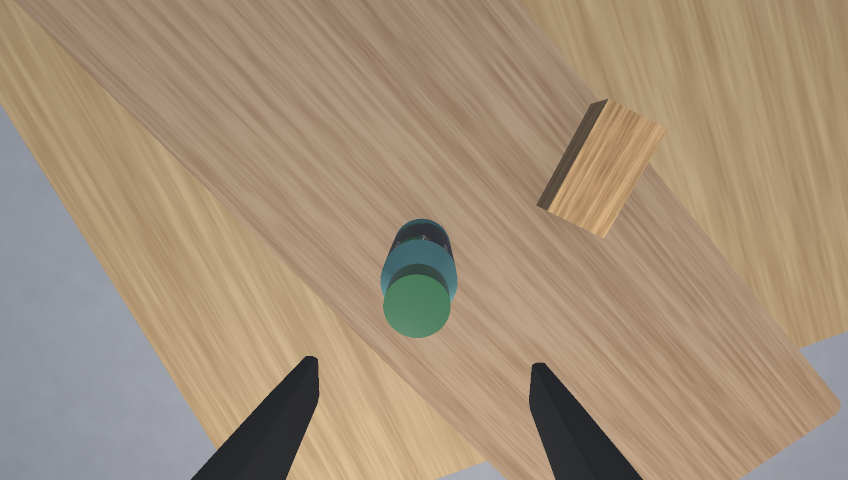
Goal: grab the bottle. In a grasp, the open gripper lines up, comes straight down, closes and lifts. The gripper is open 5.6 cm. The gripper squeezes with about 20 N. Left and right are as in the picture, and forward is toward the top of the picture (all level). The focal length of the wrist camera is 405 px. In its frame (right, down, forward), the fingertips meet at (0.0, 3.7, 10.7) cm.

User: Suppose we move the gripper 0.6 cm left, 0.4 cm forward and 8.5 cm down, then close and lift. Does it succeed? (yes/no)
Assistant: yes

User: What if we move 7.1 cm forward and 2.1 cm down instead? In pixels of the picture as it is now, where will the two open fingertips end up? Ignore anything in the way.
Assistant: (324, 107) and (526, 111)
